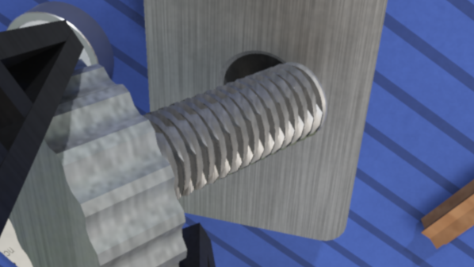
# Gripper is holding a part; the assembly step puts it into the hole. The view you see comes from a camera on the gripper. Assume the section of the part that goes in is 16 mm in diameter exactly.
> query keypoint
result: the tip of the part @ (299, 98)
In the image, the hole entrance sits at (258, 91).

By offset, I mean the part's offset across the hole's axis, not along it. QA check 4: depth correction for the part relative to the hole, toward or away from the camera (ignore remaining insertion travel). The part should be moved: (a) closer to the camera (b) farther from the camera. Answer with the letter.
b
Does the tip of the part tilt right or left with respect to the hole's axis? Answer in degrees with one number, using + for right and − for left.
32
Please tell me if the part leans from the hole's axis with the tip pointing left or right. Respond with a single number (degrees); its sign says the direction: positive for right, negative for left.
32
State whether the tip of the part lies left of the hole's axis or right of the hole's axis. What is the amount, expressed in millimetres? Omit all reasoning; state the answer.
right, 8.7 mm
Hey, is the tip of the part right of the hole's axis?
yes
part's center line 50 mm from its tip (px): (74, 193)
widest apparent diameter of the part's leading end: 72 px
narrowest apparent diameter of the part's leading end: 48 px
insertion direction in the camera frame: [0.26, -0.52, 0.81]
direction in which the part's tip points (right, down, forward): [0.75, -0.34, 0.57]
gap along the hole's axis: 10.9 mm
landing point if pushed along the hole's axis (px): (308, 75)
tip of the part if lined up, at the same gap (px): (246, 114)
